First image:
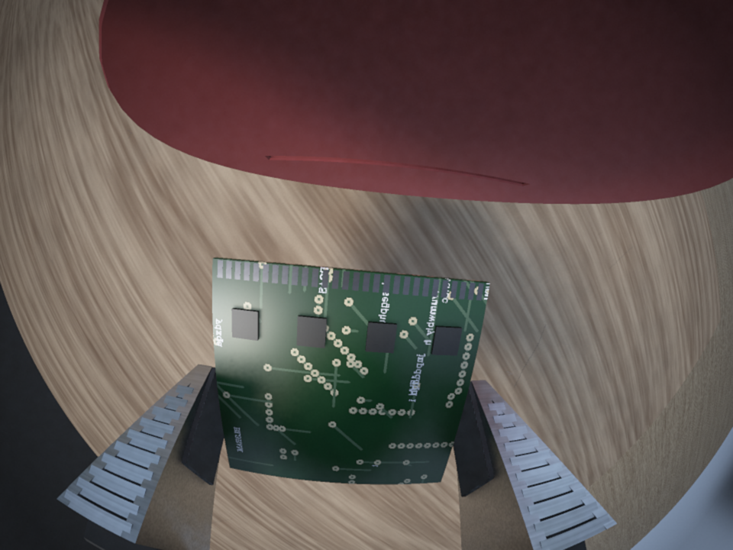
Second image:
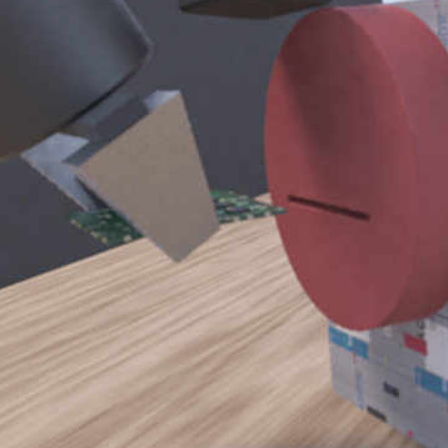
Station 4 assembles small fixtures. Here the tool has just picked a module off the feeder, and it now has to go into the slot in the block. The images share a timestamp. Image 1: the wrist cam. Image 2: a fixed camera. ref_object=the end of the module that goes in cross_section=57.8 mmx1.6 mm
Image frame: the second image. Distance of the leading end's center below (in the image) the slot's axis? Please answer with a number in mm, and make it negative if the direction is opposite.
-6

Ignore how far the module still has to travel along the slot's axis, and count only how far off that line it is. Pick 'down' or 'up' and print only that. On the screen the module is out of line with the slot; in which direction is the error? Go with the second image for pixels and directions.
up

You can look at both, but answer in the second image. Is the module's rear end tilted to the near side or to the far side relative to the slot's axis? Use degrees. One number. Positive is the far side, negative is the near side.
+2

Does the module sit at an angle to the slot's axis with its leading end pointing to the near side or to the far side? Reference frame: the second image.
Near side

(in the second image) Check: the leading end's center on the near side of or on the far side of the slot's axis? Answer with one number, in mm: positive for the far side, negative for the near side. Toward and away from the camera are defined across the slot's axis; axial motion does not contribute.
+9

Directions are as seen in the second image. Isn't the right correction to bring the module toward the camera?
Yes

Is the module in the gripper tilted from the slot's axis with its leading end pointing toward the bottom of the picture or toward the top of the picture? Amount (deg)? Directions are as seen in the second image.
Up, 1°
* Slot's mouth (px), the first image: (405, 165)
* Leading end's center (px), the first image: (352, 269)
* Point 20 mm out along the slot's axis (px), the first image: (399, 258)
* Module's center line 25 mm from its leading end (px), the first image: (342, 383)
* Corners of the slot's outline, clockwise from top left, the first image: (266, 156), (528, 184), (522, 185), (270, 159)
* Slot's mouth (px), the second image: (325, 207)
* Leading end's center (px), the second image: (252, 200)
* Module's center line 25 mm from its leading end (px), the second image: (181, 212)
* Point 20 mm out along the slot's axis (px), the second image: (271, 215)
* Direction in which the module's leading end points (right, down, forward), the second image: [0.89, -0.19, 0.40]
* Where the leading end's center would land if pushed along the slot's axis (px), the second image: (311, 192)
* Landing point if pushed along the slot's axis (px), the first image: (360, 156)
